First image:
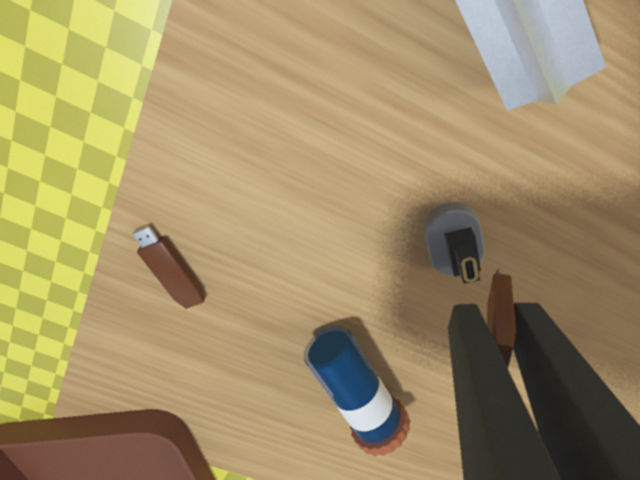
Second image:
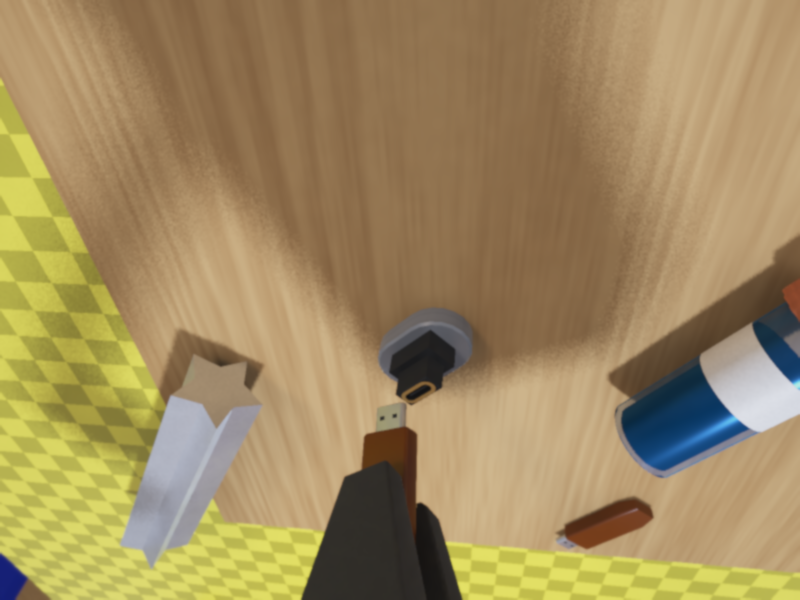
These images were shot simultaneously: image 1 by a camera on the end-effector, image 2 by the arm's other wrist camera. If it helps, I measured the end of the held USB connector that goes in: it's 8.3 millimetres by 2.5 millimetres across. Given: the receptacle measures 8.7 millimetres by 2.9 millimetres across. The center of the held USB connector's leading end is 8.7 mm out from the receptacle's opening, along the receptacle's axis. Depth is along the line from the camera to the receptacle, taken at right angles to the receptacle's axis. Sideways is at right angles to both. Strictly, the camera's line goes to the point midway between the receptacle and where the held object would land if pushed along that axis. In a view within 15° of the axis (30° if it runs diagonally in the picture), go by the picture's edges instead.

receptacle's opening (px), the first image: (470, 269)
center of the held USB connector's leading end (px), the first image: (498, 278)
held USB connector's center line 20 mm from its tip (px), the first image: (499, 313)
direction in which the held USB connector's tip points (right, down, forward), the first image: [0.31, -0.44, 0.84]
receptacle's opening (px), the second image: (418, 392)
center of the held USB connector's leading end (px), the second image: (391, 406)
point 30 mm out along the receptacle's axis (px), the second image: (405, 497)
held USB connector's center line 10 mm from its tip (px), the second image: (389, 445)
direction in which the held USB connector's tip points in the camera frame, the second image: [0.03, -0.83, 0.56]
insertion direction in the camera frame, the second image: [0.11, -0.64, 0.76]
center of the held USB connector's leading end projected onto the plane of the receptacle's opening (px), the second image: (396, 379)
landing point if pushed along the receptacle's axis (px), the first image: (491, 263)
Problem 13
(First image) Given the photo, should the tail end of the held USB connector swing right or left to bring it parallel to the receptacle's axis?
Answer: right
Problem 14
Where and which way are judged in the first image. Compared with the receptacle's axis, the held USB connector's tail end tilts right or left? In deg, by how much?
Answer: 12° left
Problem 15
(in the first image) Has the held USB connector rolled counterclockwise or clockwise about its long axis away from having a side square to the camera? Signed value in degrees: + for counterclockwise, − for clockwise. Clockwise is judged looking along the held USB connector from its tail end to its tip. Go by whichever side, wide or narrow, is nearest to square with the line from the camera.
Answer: -11
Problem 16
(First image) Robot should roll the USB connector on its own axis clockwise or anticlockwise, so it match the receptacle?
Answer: anticlockwise
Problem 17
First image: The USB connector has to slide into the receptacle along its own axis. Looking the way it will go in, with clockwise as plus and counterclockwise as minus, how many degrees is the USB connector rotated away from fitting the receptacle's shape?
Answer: +16°
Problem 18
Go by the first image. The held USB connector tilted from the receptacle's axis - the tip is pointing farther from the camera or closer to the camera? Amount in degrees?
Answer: 11° farther
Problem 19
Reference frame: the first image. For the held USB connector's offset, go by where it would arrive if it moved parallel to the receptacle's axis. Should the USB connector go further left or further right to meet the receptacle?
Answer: left
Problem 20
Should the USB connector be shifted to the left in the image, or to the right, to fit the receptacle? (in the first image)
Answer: It should be shifted to the left.
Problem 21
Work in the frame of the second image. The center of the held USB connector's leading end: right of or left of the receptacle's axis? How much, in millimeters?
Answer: 6 mm left
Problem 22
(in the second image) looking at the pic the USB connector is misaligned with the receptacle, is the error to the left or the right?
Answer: to the left
